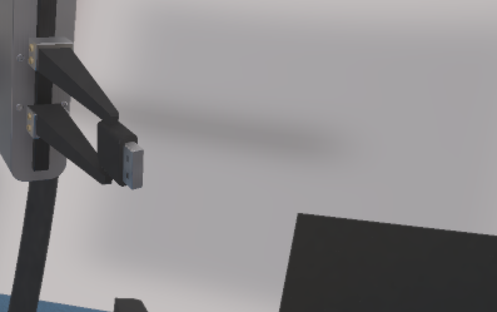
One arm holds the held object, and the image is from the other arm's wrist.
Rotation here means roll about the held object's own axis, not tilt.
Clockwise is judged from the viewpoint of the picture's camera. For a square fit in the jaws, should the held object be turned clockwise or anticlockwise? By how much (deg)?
clockwise, 6°
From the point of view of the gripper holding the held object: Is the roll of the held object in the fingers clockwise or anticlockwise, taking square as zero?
clockwise
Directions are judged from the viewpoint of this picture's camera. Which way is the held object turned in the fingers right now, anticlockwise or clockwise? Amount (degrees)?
anticlockwise, 6°
